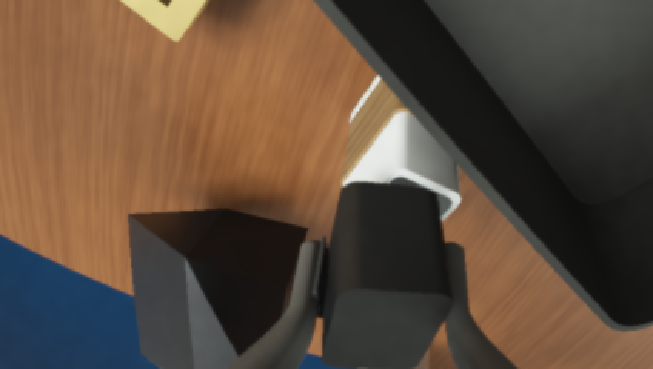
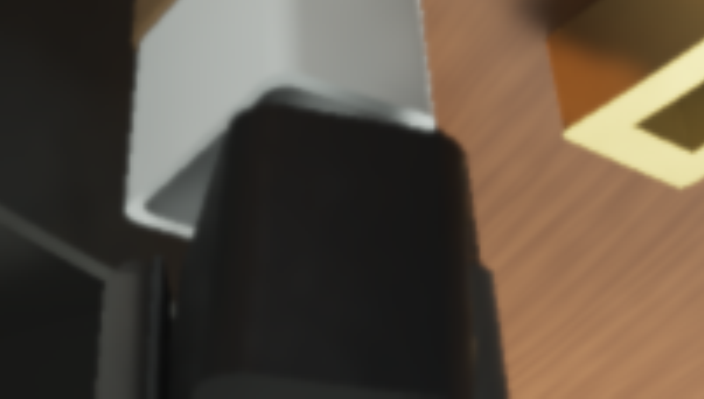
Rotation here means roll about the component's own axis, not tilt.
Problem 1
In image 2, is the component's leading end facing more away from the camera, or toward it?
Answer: Away
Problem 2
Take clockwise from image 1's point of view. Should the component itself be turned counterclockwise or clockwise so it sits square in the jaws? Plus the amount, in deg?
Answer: 13° counterclockwise
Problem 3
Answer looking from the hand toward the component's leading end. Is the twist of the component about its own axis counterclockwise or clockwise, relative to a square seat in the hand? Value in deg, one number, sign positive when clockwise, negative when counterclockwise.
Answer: 13
